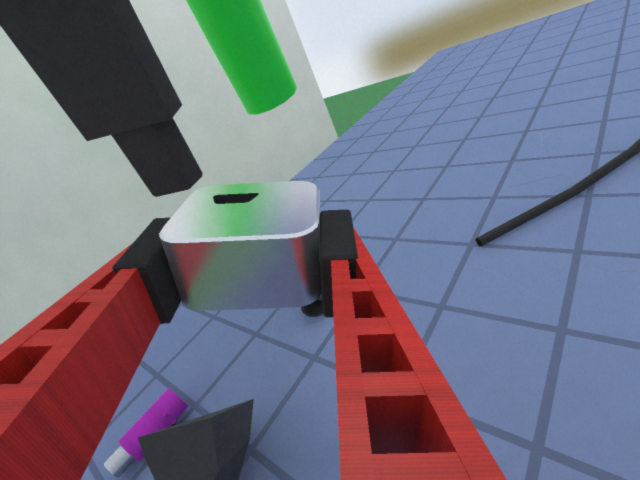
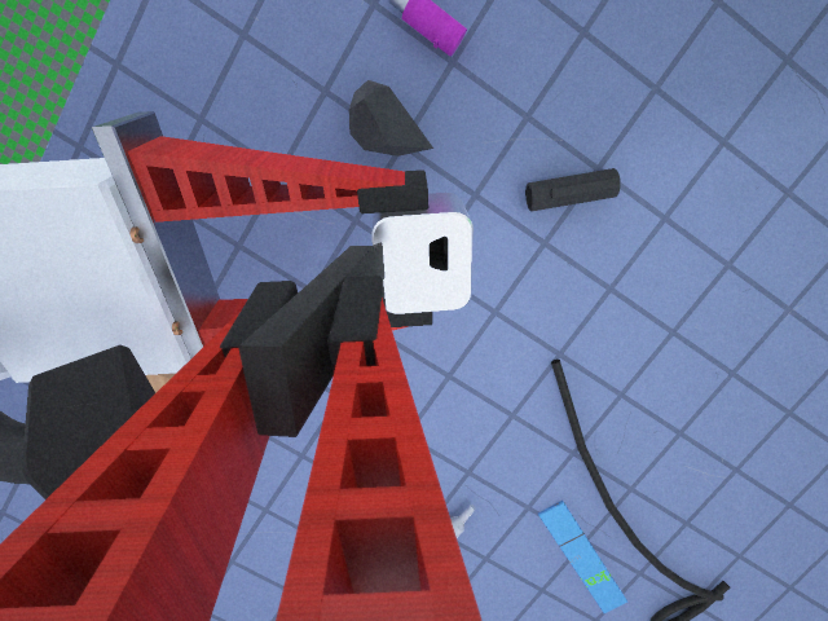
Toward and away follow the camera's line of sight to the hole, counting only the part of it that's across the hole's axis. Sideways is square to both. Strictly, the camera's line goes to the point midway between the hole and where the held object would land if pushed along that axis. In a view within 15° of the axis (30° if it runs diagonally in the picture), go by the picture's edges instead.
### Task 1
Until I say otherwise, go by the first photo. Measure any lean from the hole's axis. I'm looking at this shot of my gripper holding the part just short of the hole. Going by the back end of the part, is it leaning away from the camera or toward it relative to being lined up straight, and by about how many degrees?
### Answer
Toward the camera, 7°
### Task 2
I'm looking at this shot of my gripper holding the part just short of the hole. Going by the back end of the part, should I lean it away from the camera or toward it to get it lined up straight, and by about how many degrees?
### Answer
Away from the camera, 7°
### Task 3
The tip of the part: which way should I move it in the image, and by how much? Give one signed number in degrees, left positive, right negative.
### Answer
14°
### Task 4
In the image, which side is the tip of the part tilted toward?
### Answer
Right
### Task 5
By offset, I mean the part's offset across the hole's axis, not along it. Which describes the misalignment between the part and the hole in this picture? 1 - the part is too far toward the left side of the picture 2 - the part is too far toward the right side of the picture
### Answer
1
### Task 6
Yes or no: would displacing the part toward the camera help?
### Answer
No
